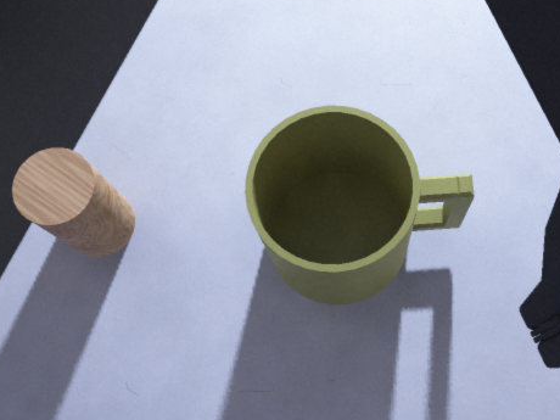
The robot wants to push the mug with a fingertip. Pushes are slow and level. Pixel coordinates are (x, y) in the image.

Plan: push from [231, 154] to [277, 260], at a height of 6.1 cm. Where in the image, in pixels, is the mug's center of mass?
[347, 216]

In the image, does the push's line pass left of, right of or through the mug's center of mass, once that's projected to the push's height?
Left of it

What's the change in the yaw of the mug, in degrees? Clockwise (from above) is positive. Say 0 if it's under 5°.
-38
